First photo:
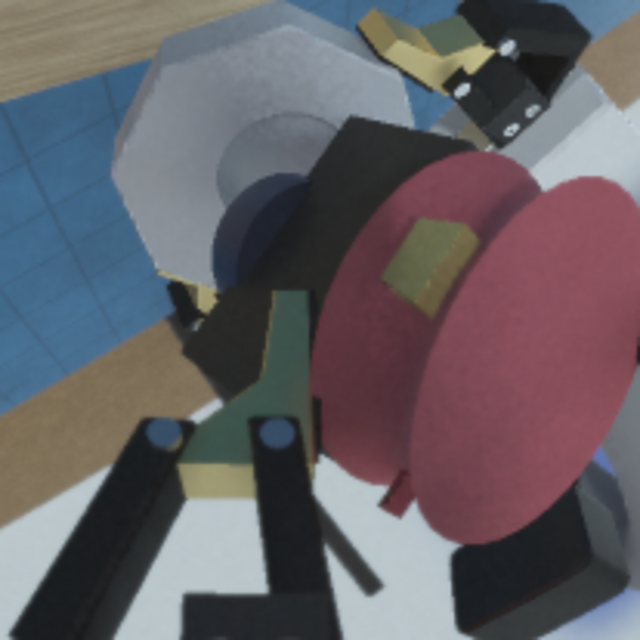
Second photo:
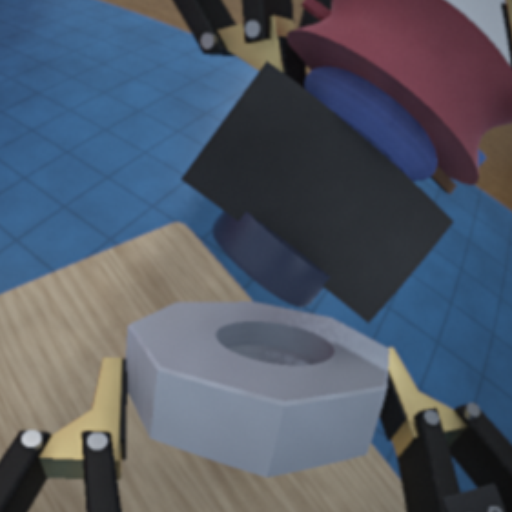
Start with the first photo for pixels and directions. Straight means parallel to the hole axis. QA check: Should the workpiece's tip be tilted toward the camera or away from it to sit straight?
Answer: The tip should be tilted 9° toward the camera.

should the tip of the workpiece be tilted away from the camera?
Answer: no

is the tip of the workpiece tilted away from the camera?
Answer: yes

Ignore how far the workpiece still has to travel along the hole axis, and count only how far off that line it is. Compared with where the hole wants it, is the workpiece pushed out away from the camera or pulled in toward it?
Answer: Pushed out

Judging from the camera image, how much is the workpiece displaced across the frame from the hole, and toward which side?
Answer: 6 mm toward the left

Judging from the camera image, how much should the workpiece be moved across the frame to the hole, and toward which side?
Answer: 6 mm toward the right

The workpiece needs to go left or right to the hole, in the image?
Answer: Right

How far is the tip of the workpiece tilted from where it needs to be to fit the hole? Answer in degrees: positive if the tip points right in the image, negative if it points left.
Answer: -31°
